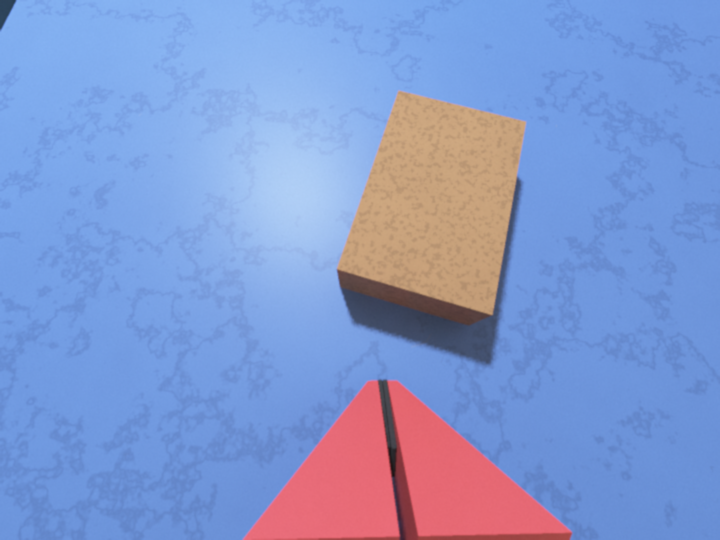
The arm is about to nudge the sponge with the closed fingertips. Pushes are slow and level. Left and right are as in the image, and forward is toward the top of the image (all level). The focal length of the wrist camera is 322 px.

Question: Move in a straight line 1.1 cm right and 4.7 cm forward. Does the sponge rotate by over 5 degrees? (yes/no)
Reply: no

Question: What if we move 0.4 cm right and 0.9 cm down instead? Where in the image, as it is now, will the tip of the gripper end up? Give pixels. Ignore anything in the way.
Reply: (390, 390)

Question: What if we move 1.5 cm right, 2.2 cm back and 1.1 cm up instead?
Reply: (431, 466)
